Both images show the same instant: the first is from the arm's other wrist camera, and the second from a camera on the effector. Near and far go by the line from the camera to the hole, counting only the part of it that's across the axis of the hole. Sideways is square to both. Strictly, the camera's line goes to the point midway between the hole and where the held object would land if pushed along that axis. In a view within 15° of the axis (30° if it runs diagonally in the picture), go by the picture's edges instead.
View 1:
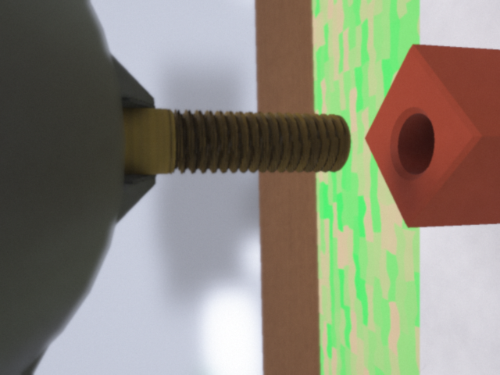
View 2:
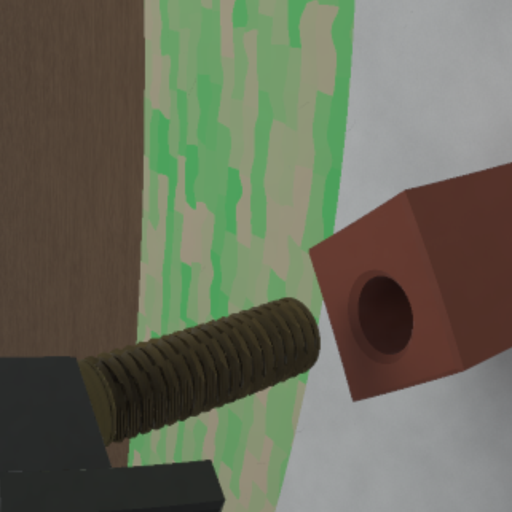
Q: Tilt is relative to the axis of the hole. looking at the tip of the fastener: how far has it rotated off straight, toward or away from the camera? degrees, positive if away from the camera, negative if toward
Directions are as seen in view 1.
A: +5°
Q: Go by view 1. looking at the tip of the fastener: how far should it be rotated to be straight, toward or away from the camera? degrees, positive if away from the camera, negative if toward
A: -5°
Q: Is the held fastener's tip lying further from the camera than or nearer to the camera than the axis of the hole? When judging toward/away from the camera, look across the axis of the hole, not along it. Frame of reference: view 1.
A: further
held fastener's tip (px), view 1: [336, 143]
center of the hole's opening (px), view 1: [410, 144]
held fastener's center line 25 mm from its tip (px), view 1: [267, 142]
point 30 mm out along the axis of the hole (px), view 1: [329, 143]
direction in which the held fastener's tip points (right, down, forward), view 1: [0.96, -0.02, 0.29]
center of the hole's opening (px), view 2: [379, 317]
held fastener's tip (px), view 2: [294, 334]
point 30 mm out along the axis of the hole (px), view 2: [289, 347]
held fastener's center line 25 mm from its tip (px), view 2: [213, 364]
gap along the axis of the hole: 26 mm
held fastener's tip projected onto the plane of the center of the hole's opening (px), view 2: [370, 310]
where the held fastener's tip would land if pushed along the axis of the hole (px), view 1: [404, 143]
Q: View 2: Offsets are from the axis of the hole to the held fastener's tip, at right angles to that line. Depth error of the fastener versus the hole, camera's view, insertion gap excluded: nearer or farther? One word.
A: farther
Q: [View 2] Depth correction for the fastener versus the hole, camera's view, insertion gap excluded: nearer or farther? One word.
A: nearer
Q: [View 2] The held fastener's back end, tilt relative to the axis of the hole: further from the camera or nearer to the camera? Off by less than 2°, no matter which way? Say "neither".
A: nearer
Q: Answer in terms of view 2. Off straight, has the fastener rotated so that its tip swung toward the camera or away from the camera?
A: Away from the camera
